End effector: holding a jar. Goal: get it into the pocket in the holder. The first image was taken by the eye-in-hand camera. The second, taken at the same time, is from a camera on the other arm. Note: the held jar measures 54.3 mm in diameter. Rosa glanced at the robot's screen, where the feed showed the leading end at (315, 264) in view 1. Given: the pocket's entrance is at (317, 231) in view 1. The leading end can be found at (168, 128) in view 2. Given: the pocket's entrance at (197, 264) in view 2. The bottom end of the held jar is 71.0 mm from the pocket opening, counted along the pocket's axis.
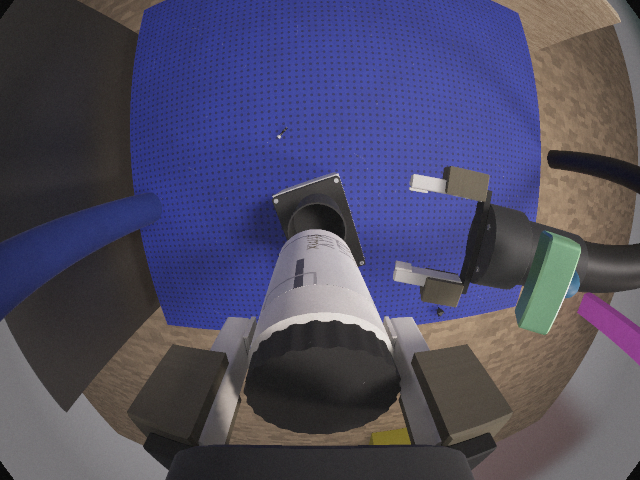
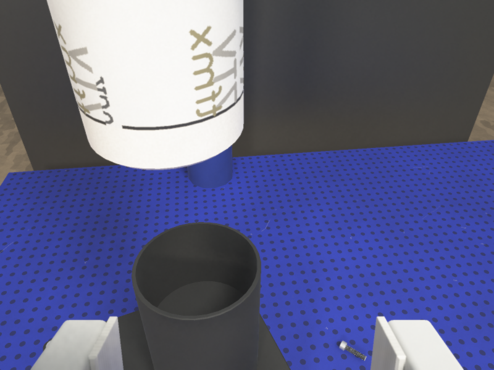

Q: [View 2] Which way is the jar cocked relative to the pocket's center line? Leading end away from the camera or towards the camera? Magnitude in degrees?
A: 2 degrees away

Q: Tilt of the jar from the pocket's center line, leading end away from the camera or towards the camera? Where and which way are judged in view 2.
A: Away
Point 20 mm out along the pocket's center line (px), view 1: (316, 237)
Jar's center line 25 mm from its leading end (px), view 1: (316, 280)
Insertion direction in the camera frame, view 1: [0.00, -0.29, 0.96]
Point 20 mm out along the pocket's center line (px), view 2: (193, 232)
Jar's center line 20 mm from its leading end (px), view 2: (160, 75)
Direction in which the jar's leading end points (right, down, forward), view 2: [0.00, 0.78, 0.62]
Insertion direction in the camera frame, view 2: [0.00, 0.81, 0.59]
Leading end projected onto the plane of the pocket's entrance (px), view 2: (185, 264)
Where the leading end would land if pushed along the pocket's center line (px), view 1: (316, 237)
